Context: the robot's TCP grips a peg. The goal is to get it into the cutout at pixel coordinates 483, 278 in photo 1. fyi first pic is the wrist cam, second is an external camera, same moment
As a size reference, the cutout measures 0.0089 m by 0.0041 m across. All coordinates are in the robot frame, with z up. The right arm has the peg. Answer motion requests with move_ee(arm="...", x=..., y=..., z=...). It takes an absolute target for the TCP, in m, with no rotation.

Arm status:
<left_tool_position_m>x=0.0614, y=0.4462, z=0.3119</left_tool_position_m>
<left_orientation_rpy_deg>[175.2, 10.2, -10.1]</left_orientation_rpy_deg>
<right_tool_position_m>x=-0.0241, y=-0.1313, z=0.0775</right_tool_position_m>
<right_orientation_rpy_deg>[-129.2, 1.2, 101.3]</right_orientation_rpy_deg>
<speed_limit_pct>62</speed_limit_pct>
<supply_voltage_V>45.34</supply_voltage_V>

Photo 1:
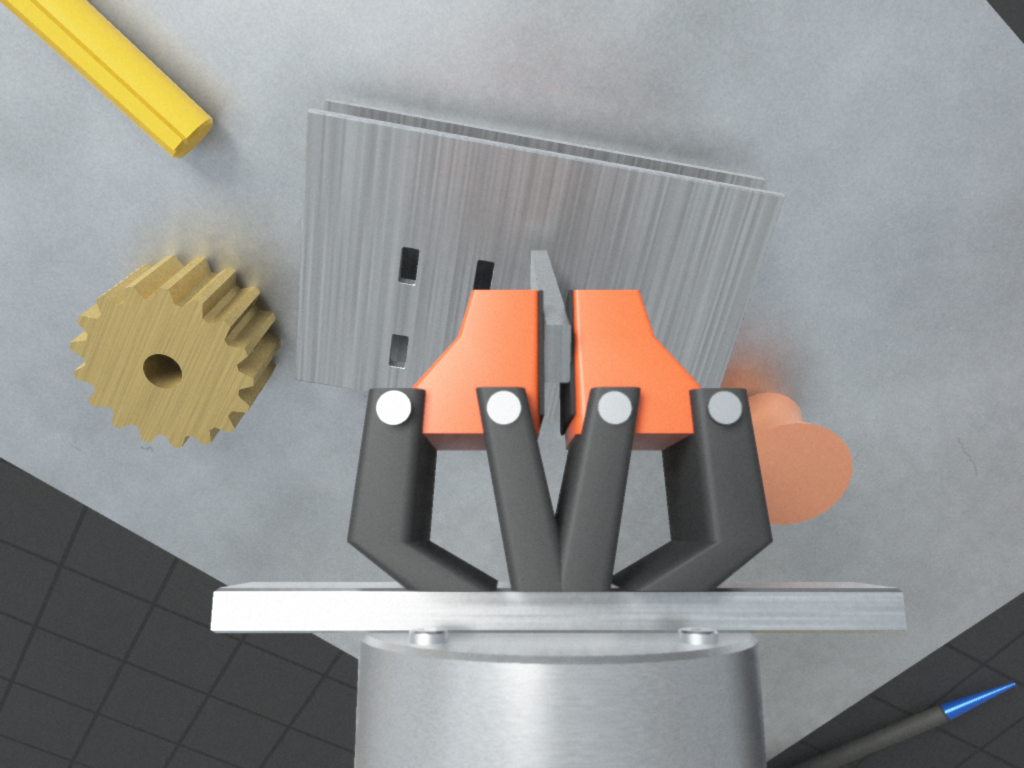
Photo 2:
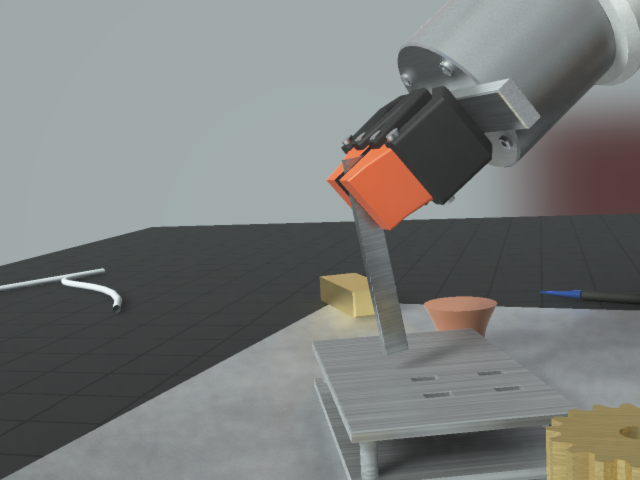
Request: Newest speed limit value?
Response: 62%
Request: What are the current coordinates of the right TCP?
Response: x=-0.0241, y=-0.1313, z=0.0775
